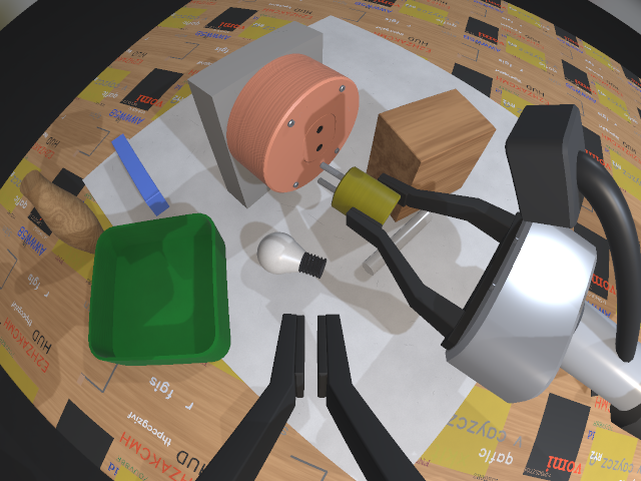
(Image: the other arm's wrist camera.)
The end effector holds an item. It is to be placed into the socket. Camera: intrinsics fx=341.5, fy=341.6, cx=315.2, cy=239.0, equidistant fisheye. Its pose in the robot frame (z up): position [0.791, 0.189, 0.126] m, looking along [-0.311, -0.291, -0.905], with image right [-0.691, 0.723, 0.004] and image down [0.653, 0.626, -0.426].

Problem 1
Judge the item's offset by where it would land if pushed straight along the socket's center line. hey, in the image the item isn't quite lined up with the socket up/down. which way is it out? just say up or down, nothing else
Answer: down
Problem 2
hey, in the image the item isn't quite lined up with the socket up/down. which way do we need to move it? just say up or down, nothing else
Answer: up
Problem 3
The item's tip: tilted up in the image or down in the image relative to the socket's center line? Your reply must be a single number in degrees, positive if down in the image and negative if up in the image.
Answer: +5
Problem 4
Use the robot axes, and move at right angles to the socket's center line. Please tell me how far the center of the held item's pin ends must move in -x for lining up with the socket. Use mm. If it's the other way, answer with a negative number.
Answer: +18.3
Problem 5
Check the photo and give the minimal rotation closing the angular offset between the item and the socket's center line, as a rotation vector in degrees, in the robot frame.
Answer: [5, 0, -9]
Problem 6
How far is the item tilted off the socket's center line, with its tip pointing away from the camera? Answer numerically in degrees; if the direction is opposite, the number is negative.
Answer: -9
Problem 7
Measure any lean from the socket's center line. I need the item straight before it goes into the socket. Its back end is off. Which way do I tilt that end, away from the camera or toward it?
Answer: Toward the camera.
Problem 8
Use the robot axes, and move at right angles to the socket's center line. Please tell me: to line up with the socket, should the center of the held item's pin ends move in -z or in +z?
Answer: +z
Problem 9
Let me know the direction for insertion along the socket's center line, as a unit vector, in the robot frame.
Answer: [0.00, -1.00, 0.00]
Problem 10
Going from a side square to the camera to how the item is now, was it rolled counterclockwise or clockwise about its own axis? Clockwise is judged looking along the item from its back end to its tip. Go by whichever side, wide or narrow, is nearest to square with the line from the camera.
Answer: clockwise
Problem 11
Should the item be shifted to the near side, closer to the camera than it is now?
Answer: No
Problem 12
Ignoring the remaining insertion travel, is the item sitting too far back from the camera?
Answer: No.
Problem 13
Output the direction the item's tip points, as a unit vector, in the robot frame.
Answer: [0.16, -0.98, 0.09]
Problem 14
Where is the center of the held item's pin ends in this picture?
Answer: (319, 172)
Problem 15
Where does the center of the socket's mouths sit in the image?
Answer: (319, 138)
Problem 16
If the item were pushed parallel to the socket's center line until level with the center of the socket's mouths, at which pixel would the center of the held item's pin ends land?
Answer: (301, 158)
